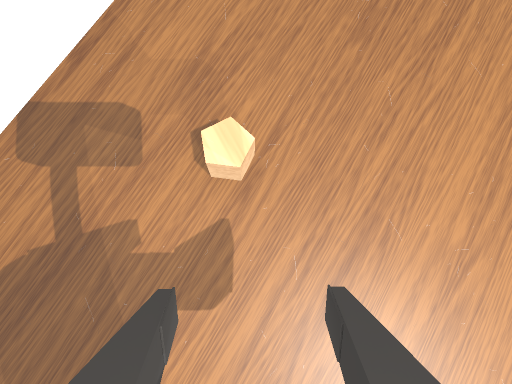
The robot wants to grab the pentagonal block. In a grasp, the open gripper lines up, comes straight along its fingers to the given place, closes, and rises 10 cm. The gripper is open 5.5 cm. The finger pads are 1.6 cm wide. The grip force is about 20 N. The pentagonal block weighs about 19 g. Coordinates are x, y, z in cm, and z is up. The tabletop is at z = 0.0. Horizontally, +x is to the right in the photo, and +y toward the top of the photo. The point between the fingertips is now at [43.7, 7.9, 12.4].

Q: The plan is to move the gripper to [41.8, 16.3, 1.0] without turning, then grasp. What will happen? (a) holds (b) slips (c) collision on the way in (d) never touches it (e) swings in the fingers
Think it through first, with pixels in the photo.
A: Open fingertips: [190, 176] and [264, 175]
Their height above the table: 1.0 cm
Way in: clear.
The fingers overlap it by 1.2 cm from their tips.
Width at the pads: 2.7 cm
Once gripped, the pads press on it about 20° from head-on.
Weight: about 19 g
Center of mass: [228, 151]
The pads can hold that.
Answer: a

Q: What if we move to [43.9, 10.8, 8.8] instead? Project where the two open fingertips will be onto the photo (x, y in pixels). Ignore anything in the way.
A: [199, 237] and [311, 236]

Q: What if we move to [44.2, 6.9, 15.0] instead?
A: [173, 346] and [364, 343]

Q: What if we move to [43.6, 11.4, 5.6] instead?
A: [204, 233] and [298, 232]

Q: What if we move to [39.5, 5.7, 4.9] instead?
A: [127, 337] and [225, 335]

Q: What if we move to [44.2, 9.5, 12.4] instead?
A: [193, 261] and [338, 259]

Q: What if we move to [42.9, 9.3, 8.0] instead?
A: [181, 269] and [290, 267]

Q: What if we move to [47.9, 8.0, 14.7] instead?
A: [300, 306] and [479, 303]
